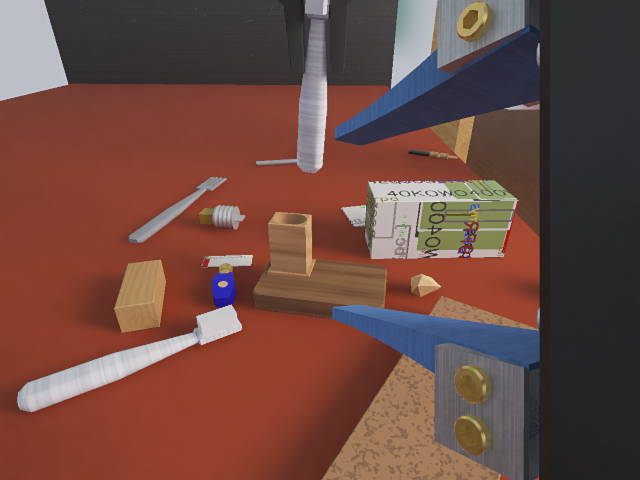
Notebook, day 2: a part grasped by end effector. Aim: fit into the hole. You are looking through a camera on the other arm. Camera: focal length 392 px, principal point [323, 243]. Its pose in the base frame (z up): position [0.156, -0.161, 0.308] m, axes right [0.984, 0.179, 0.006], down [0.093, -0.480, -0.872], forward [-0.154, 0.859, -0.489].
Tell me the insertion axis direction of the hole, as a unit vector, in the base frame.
[0.00, 0.00, -1.00]
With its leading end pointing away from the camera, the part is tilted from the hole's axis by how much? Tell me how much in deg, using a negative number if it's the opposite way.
+6
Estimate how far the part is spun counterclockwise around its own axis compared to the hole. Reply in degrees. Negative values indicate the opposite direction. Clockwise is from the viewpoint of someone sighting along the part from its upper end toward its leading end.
-2
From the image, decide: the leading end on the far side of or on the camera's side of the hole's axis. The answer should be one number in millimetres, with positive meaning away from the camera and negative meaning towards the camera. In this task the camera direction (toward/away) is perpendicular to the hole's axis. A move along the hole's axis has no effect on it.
+7.9
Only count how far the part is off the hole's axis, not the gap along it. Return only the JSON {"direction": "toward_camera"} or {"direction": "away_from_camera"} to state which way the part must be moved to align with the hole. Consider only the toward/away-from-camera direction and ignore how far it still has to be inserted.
{"direction": "toward_camera"}
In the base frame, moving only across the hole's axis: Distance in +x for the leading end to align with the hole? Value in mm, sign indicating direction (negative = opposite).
-10.7
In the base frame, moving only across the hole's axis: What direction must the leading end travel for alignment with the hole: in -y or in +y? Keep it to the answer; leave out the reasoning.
-y
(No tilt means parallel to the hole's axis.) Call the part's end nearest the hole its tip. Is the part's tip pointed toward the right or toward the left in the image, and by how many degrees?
Toward the left, 4°
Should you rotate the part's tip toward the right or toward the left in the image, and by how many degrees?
Toward the right, 4°
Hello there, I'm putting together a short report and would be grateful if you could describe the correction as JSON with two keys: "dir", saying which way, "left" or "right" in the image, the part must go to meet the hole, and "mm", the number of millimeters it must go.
{"dir": "left", "mm": 13.0}
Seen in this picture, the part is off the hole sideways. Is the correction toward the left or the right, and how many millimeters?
Toward the left, 13.0 mm
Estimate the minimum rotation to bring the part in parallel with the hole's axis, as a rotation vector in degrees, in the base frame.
[-5, -5, 0]
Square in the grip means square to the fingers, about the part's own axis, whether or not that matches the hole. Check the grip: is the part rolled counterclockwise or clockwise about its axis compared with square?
Clockwise
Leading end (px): [309, 170]
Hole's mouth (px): [290, 218]
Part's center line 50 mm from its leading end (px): [314, 88]
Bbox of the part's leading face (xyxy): [301, 168, 316, 172]
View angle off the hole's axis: 64°
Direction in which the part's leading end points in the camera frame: [-0.08, 0.82, 0.57]
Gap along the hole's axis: 29.9 mm
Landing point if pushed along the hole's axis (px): [309, 213]
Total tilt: 7°
